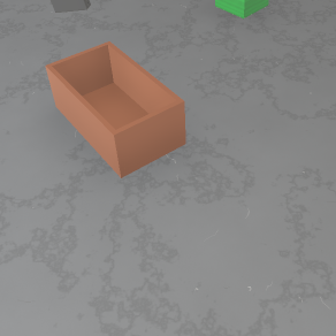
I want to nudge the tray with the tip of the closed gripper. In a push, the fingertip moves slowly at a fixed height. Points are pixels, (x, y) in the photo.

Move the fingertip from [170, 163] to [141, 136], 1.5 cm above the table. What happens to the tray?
It slides along with almost no turn.
